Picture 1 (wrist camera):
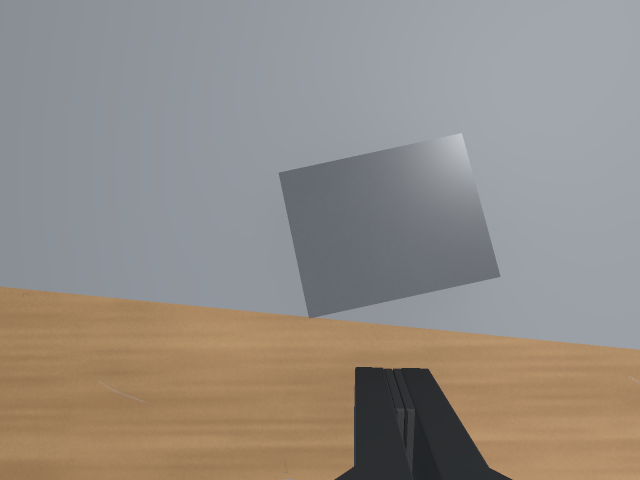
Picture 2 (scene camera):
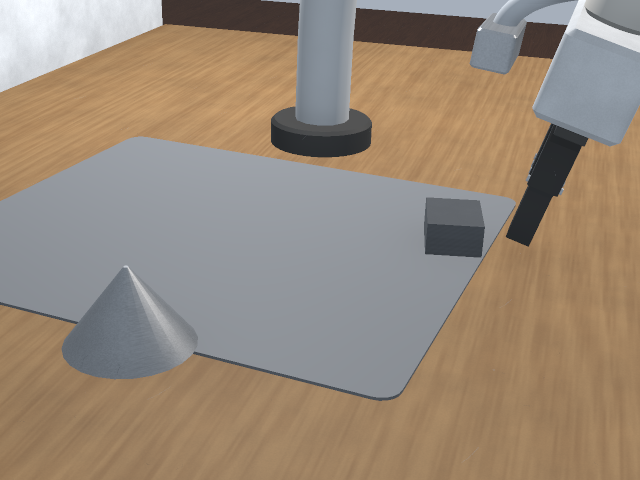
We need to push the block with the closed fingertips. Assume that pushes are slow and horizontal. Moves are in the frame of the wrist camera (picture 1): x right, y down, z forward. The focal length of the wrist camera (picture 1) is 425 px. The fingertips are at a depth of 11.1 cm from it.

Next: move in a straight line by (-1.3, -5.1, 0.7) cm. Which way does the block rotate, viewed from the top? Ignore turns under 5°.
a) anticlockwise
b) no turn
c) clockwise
c
